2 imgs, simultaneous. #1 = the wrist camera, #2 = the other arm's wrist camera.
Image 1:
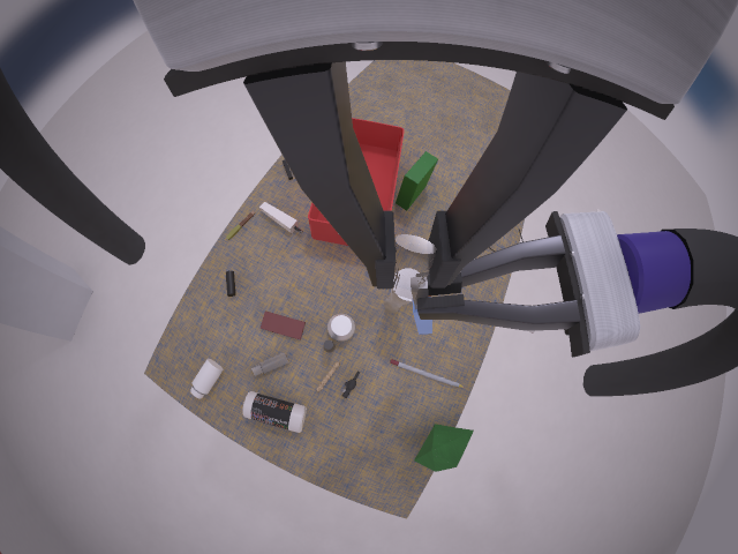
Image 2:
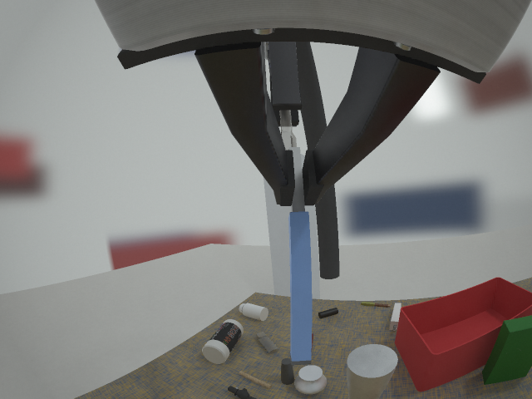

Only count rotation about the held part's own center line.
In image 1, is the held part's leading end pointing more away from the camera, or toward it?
away

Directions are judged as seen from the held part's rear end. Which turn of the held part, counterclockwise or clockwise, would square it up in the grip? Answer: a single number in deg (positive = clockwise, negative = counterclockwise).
-20

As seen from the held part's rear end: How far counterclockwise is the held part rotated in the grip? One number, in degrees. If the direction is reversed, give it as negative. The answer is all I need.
-20

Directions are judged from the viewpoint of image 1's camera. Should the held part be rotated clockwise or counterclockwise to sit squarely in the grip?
counterclockwise
